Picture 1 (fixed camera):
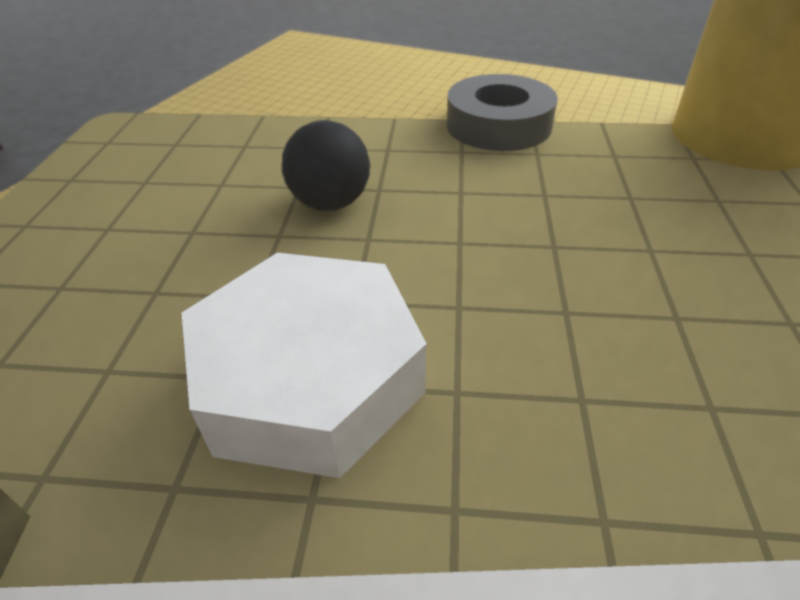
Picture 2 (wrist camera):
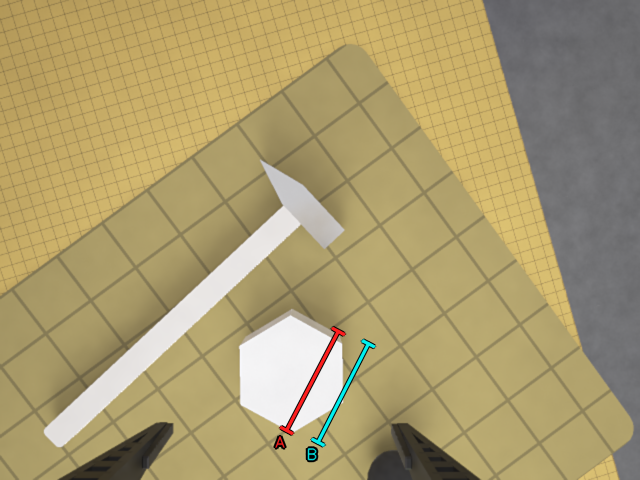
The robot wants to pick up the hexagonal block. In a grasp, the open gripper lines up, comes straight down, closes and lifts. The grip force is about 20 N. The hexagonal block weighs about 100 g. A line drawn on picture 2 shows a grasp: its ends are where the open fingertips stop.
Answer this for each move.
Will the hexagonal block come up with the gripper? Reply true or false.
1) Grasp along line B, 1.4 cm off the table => false
